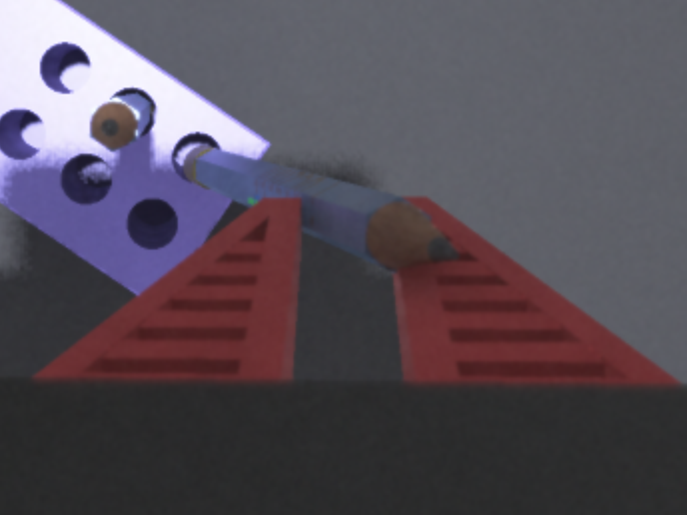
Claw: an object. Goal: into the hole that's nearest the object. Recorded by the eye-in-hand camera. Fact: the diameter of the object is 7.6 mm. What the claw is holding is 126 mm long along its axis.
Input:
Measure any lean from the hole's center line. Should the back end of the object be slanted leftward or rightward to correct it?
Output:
It should be slanted leftward.

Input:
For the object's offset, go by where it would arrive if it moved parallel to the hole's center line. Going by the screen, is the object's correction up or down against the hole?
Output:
The correction is up on the screen.

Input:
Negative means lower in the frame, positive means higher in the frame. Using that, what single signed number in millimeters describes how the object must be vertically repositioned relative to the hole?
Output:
+1 mm
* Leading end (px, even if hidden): x=201, y=165
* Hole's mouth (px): x=197, y=157
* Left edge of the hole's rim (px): x=171, y=157
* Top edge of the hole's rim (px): x=197, y=132
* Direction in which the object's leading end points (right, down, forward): [-0.18, 0.01, 0.98]
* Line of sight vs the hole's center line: 3.7 degrees

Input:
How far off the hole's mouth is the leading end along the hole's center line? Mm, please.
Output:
Hard to tell when looking along the axis: roughly 0 to 16 mm. A look from the side would settle it.
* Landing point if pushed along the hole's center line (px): x=200, y=162
